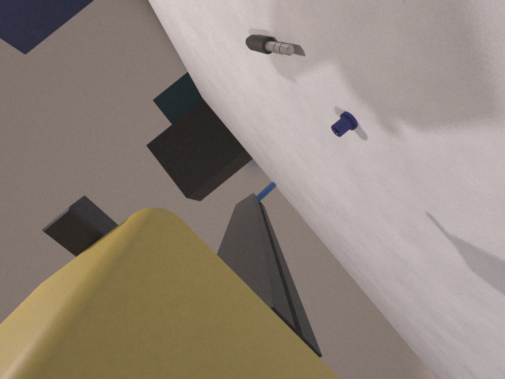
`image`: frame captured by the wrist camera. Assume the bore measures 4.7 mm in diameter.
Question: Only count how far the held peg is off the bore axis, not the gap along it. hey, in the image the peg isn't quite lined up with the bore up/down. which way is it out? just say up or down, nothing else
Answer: down
